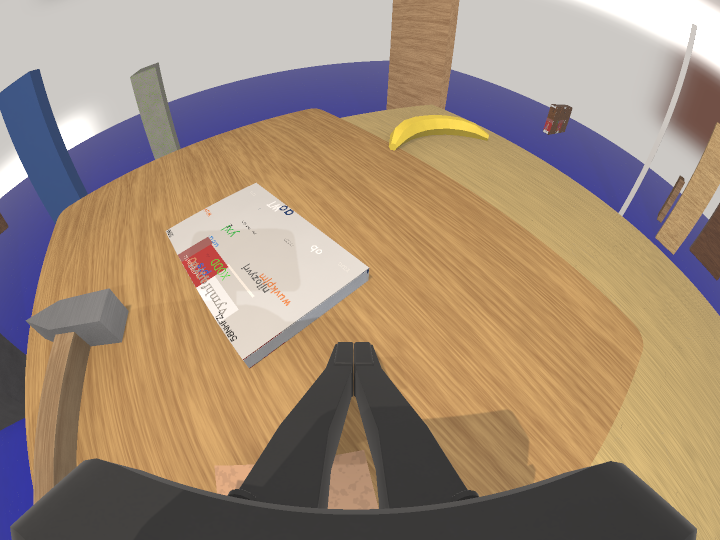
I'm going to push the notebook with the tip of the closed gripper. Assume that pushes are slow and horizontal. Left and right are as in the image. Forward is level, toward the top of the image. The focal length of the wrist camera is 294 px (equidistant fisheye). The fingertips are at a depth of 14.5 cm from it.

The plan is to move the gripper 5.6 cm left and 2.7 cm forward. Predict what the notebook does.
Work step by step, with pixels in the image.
The push goes from [353, 357] to [257, 310].
In the image, it goes mostly left.
The center of mass is at [250, 252].
The push's line passes below the center of mass.
Pushing left, below the center of mass, turns it clockwise.
Answer: It slides, and turns clockwise by about 10° (seen from above).

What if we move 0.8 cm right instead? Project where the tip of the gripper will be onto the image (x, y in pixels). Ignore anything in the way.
[369, 357]

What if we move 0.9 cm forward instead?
[354, 341]
